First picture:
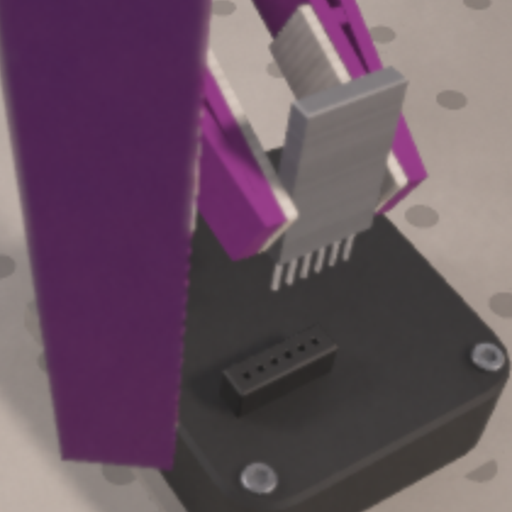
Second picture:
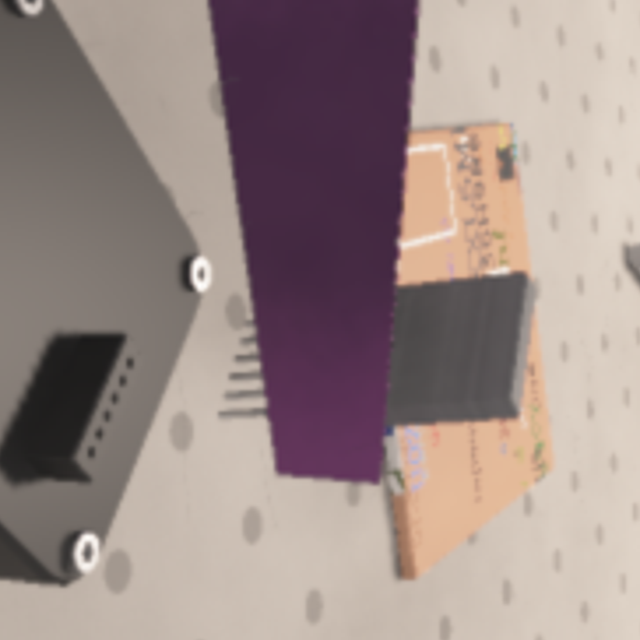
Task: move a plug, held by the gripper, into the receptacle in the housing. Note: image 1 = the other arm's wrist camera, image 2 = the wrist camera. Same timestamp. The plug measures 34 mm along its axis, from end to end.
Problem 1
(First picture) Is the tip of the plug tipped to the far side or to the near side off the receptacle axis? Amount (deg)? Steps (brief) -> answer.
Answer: If it were straight, the plug would be seen about 39° from end-on
It's seen about 45° from end-on
Its rear end leans 45 - 39 = 6° to the far side, so its tip points to the near side
Answer: Near side, 6 degrees
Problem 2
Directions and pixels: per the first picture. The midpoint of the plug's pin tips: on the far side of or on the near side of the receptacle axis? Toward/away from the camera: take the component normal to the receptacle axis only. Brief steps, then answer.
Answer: The first picture: tip at (310, 272), receptacle at (281, 357)
The second picture: tip at (233, 368), receptacle at (111, 406)
Let g be the gap along the axis, d the offset away from the first picture's camera, and s the offset to the right in the first picture
s ≈ 1.3 mm
In the first picture it looks 13.0 mm out along the axis: 0.57 g + 0.82 d = 13.0
In the second picture it looks 13.4 mm out along the axis: 0.83 g - 0.11 d + 0.55 s = 13.4
Solving: g = 15.9 mm, d = 4.8 mm
Answer: Far side
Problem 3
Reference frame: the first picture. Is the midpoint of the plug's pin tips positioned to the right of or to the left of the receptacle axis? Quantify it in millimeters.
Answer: Right, 1.3 mm
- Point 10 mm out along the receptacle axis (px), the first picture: (289, 319)
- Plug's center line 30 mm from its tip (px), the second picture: (488, 345)
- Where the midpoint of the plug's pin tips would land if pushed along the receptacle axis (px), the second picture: (115, 365)
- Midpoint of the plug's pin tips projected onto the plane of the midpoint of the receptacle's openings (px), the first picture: (295, 335)
